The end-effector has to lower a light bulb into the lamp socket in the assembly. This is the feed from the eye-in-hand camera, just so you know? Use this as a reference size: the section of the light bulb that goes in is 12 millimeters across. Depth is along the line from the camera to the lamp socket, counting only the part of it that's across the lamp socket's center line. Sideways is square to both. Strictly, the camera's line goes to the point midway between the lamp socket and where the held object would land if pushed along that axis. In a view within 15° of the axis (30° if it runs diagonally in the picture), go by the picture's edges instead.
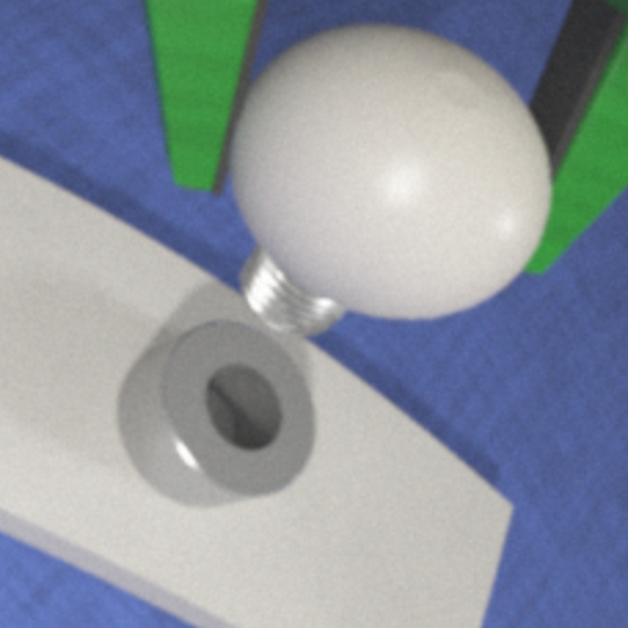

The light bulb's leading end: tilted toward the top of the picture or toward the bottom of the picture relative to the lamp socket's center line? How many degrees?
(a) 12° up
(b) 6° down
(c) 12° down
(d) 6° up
c

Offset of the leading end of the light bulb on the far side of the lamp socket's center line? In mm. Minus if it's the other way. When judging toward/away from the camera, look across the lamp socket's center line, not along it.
-7

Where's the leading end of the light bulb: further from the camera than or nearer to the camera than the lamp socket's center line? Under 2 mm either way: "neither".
Nearer

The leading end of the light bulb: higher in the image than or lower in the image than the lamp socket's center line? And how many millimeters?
Higher, 11 mm

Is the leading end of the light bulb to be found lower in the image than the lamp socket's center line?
No

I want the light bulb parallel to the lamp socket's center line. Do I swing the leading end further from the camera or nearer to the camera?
Nearer
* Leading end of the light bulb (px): [290, 291]
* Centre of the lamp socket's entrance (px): [244, 406]
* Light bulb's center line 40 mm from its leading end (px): [450, 99]
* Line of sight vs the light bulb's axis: 32°
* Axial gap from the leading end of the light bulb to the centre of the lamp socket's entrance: 26 mm
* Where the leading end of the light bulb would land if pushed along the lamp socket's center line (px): [171, 349]
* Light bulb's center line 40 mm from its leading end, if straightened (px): [583, 175]
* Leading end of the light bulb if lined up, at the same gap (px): [371, 364]
